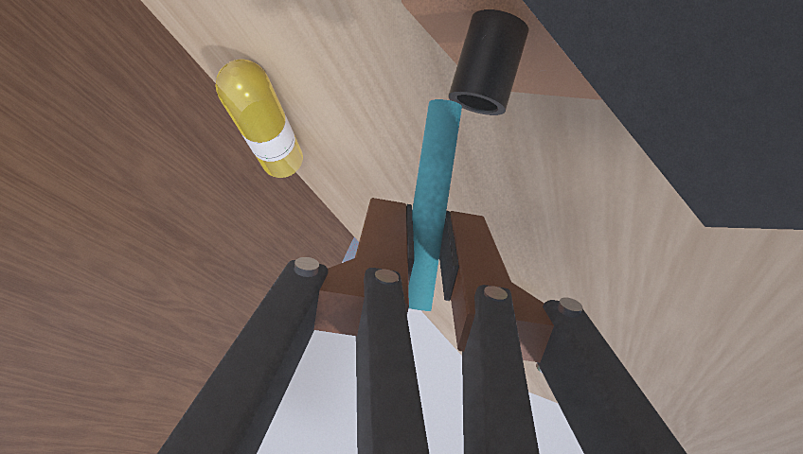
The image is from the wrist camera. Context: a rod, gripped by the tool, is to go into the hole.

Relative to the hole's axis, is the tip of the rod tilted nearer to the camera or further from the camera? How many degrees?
Nearer, 1 degree
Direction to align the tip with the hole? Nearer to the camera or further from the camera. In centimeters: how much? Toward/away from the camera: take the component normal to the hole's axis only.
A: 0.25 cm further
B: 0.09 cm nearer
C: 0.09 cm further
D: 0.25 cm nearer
A
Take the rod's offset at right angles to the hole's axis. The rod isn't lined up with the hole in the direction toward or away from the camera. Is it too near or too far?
Too near
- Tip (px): [445, 104]
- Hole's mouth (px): [476, 103]
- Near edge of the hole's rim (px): [479, 97]
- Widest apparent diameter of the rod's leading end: 33 px
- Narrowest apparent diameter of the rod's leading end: 10 px
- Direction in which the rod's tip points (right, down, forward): [0.15, -0.99, 0.07]
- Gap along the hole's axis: 0.33 cm
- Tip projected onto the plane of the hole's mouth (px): [449, 92]
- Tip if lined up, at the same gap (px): [473, 115]
